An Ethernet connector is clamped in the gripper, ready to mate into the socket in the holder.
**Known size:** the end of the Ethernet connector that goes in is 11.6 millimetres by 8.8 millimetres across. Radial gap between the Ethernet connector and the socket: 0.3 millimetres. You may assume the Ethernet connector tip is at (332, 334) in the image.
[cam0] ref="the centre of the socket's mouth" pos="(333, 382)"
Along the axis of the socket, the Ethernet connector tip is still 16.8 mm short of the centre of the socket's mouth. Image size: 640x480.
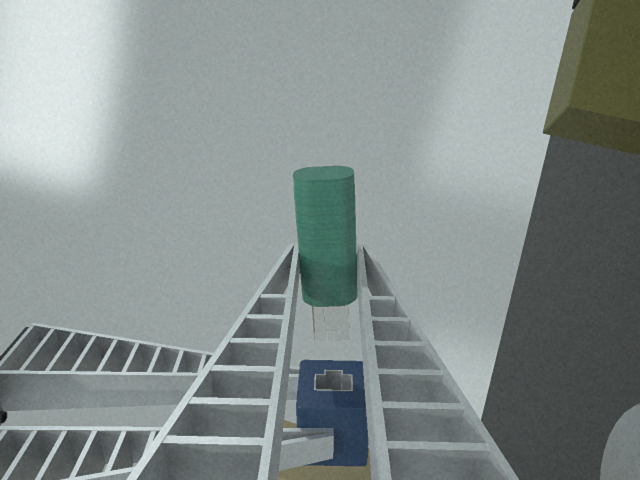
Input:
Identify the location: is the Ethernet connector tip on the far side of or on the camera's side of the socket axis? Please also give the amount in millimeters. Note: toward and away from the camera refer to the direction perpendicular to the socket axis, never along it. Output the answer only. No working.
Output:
far side, 4.0 mm
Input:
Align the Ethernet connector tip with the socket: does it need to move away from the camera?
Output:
no
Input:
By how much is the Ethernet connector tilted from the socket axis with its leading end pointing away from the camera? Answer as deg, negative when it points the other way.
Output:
-1
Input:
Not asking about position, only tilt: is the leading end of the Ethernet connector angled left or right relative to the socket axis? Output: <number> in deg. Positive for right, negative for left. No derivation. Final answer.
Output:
+4
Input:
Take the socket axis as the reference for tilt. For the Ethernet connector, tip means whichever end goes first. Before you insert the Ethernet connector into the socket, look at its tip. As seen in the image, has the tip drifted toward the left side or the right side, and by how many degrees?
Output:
The right side, 4 degrees
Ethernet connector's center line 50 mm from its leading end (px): (324, 192)
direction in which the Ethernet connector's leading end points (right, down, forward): [0.05, 0.91, 0.42]
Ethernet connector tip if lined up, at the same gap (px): (334, 342)
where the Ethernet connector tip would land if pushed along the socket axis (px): (331, 374)
